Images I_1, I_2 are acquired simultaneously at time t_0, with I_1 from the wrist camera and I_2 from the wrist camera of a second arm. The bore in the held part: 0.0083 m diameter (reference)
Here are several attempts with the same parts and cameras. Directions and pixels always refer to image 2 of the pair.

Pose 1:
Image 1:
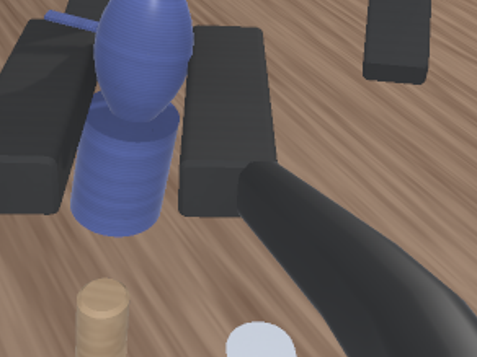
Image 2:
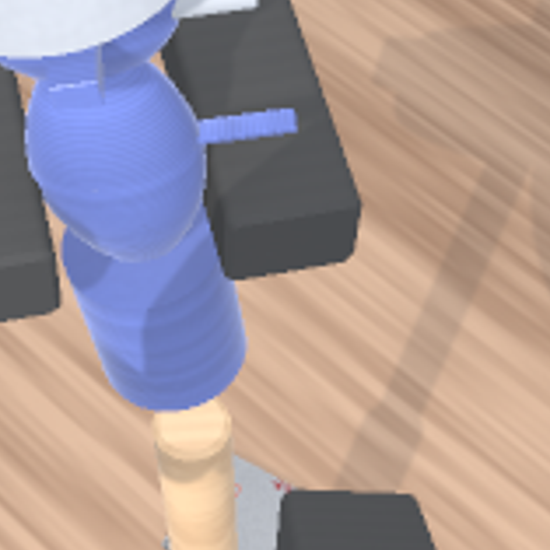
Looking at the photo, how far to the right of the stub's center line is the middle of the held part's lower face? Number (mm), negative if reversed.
-0.8
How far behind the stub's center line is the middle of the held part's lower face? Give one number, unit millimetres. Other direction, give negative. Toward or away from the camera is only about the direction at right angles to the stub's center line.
-1.6
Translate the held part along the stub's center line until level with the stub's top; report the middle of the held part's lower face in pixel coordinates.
[184, 437]
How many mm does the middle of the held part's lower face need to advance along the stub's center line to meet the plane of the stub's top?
15.4 mm

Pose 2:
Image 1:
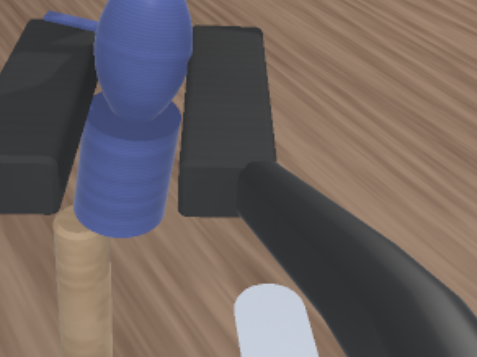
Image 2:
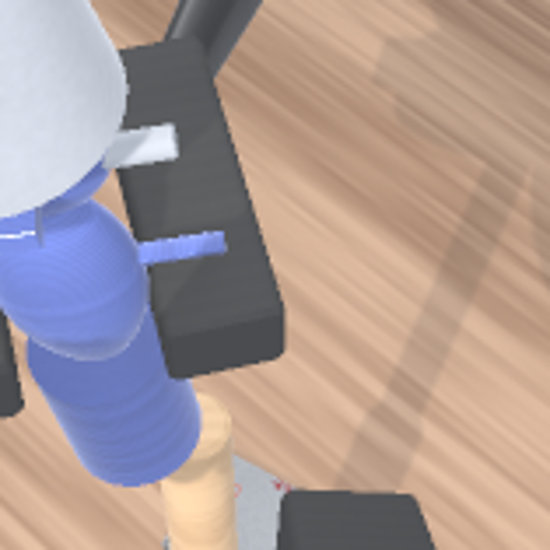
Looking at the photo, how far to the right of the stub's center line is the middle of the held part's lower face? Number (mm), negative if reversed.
-5.2
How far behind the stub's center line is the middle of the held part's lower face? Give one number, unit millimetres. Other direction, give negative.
-0.7
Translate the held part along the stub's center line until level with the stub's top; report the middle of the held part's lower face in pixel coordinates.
[138, 436]
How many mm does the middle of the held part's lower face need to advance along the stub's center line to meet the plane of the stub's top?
1.5 mm

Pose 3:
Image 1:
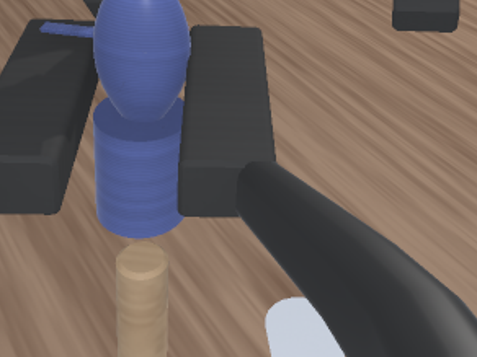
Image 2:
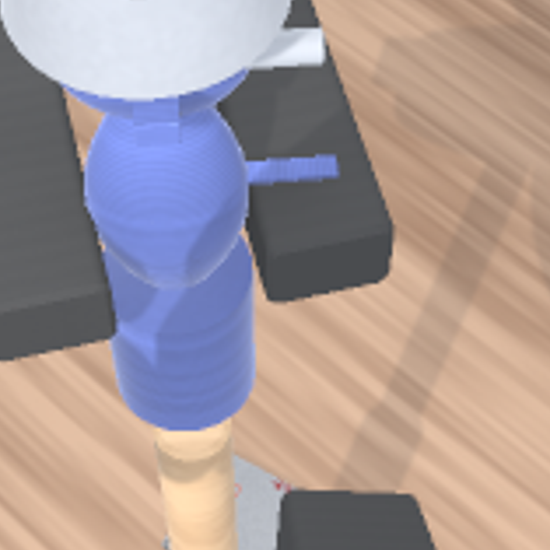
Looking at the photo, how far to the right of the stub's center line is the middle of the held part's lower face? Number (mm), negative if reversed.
0.0
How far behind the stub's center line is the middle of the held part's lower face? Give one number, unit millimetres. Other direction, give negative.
0.0
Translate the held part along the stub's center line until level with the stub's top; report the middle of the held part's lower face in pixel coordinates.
[191, 422]
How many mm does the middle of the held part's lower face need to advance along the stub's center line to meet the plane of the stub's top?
8.9 mm

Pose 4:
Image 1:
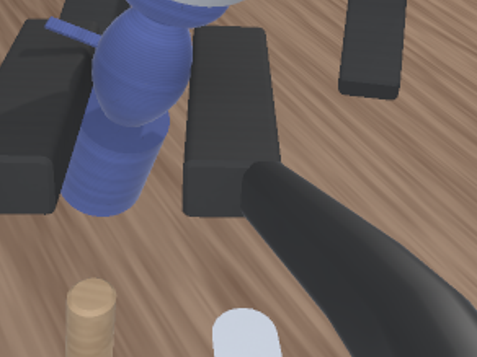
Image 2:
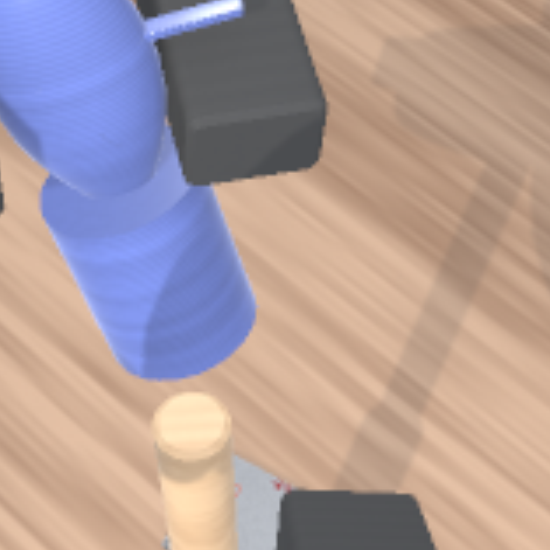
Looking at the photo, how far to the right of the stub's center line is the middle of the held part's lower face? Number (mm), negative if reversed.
0.2
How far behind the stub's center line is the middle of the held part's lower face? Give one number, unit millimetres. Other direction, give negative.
-2.8
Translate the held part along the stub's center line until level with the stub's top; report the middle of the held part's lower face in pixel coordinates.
[196, 447]
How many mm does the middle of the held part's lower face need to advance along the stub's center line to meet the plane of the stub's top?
20.7 mm

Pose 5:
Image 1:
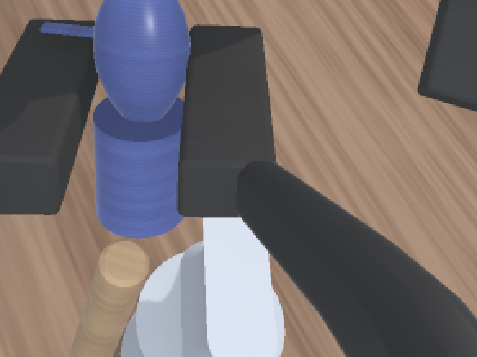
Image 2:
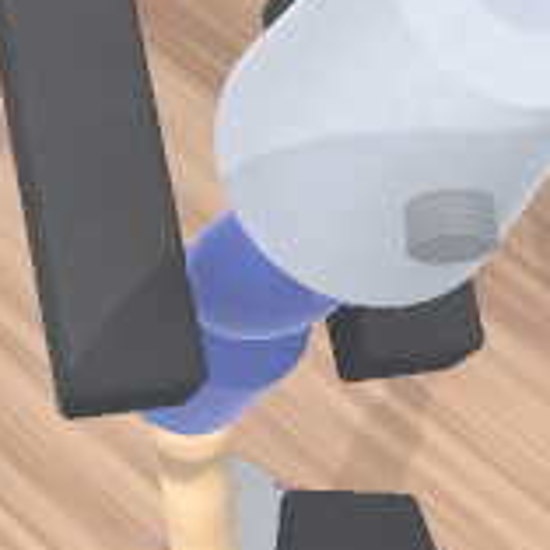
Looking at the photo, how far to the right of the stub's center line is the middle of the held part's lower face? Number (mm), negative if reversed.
0.2
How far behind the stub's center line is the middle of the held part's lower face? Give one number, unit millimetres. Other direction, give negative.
-1.6
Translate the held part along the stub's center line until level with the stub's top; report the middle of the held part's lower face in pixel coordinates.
[195, 436]
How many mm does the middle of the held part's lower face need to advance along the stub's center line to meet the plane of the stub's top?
12.5 mm

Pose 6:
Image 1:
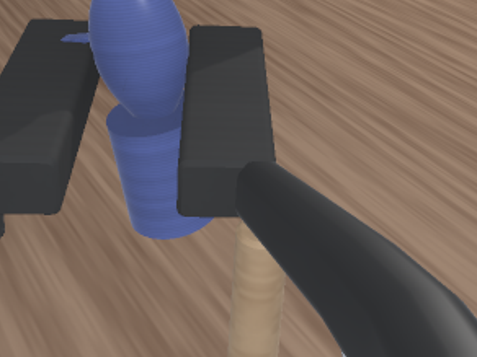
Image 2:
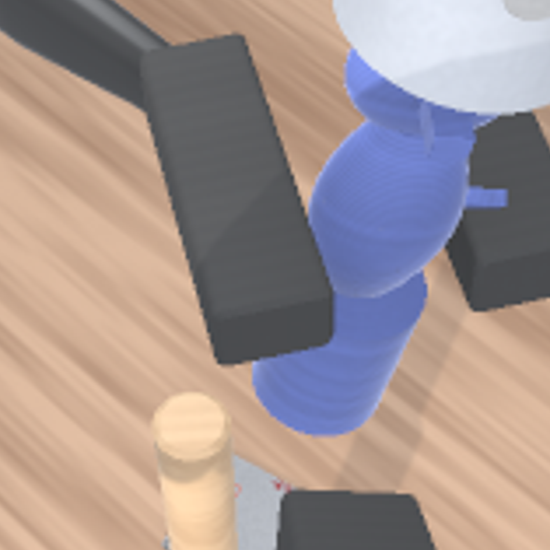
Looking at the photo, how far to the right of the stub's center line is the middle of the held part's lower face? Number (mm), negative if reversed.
12.0
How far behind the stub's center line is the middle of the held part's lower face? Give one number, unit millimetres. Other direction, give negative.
2.6
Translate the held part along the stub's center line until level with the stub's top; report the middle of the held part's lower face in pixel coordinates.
[315, 395]
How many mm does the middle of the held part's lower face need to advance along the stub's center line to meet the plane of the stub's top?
2.6 mm
